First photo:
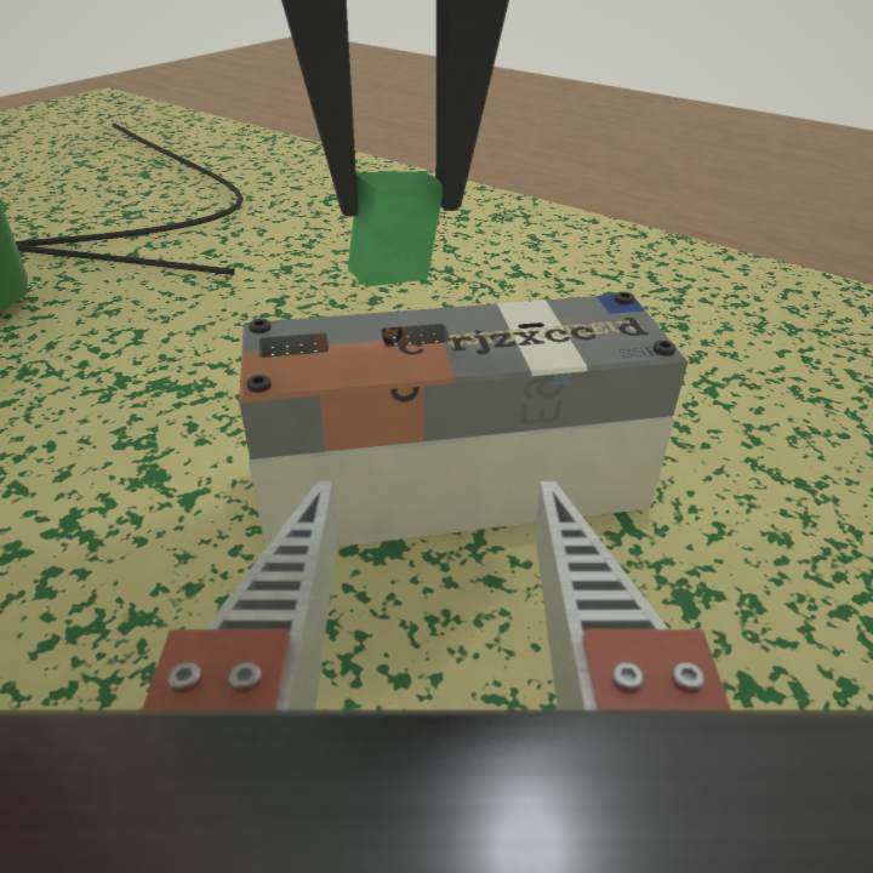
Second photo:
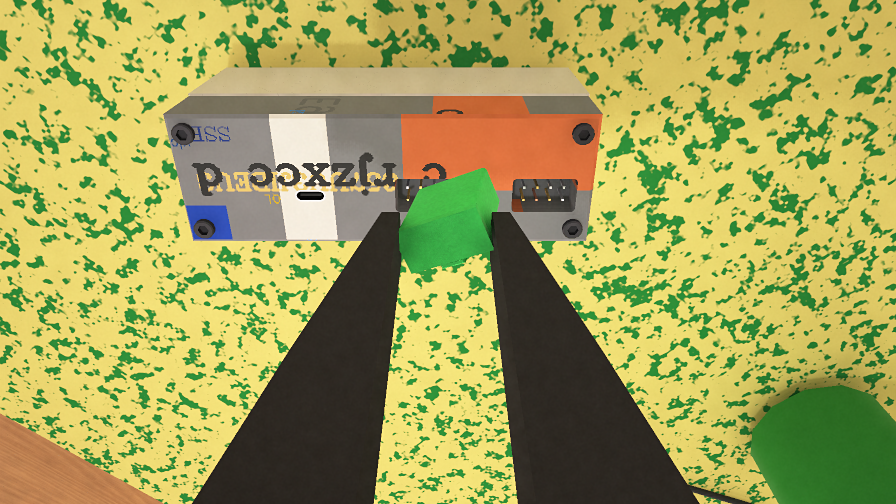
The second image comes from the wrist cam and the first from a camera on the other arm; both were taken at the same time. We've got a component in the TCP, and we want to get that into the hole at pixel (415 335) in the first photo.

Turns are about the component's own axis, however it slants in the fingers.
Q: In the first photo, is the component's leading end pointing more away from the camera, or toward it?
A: away
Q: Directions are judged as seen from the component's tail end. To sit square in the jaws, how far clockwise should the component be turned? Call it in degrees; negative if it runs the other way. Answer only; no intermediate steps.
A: +23
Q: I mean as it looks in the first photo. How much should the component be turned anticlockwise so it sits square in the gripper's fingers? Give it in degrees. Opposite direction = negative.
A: -23
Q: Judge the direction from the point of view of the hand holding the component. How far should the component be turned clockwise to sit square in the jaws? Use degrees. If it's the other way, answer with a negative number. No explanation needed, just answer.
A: +23
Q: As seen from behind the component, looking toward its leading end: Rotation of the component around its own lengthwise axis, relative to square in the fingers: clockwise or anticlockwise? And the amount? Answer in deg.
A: 23° anticlockwise
